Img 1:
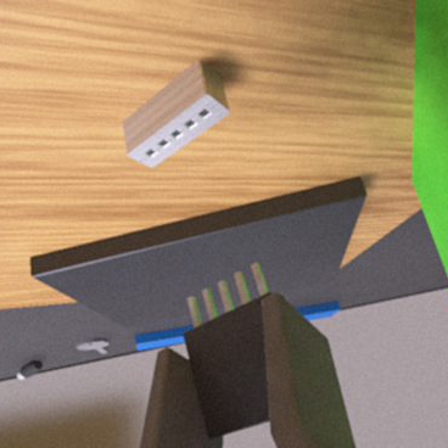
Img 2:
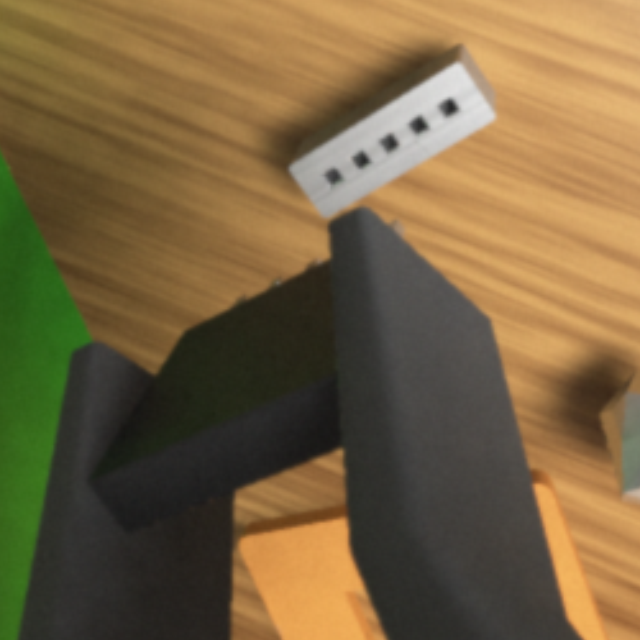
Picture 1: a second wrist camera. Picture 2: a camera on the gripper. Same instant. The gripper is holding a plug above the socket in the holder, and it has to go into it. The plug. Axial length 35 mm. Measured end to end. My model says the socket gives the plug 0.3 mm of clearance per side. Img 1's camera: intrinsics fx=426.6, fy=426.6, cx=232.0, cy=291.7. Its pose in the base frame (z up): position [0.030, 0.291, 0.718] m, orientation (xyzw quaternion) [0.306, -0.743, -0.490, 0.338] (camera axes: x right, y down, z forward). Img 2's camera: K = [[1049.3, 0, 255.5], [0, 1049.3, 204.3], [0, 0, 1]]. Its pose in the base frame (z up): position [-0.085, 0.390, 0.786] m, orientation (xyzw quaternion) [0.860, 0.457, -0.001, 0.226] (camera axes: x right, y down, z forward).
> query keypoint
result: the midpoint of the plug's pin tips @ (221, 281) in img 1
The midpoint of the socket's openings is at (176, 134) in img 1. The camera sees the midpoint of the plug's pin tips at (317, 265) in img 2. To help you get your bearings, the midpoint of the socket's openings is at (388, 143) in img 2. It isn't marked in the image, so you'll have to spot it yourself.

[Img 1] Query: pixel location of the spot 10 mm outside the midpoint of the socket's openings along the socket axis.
(182, 165)
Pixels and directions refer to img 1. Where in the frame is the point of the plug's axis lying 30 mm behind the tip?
(256, 402)
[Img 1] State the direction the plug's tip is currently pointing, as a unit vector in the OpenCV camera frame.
[-0.27, -0.91, 0.31]
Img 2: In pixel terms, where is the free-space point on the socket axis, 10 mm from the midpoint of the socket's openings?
(382, 167)
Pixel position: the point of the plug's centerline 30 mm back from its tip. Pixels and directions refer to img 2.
(239, 427)
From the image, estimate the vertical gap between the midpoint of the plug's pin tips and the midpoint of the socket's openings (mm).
44 mm
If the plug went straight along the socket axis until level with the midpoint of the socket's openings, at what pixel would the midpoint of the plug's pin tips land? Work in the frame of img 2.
(363, 135)
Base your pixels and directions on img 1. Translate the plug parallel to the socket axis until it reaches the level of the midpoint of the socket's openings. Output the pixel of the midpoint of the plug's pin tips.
(190, 134)
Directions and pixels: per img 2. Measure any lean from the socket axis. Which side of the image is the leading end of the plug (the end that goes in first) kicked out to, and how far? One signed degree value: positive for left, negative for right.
-3°
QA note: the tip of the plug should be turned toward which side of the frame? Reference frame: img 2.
Left
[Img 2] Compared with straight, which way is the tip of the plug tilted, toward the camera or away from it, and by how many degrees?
Toward the camera, 2°
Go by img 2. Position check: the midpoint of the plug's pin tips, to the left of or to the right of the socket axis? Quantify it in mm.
left, 4 mm
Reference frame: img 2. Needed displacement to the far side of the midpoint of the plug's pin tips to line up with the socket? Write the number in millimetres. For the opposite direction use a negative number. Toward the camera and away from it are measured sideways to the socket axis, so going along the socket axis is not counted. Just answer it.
0
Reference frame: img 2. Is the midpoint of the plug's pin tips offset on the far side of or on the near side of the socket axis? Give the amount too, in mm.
0 mm
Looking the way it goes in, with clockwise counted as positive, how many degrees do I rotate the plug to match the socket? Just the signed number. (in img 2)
-2
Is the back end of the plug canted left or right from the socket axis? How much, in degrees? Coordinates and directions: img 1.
right, 4°
